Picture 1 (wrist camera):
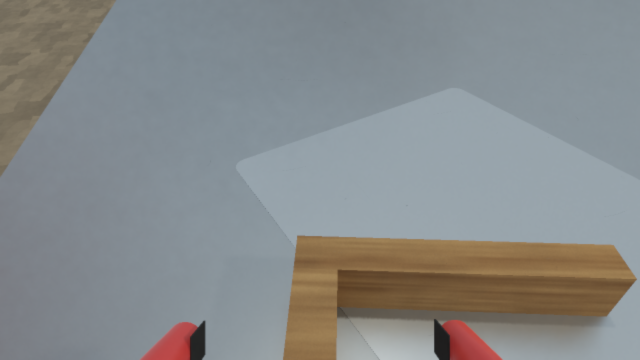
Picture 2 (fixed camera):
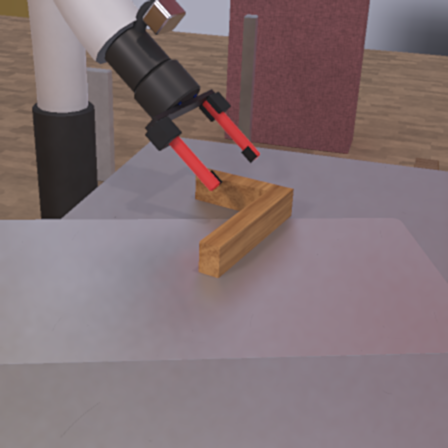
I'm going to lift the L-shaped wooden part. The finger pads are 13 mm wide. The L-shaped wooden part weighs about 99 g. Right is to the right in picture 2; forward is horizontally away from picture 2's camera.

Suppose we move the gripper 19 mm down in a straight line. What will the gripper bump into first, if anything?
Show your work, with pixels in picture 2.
Path of the gripper's tip: (237, 172) to (236, 188)
Height above the table: 41 mm to 23 mm
Nothing is in the way.
Answer: Nothing
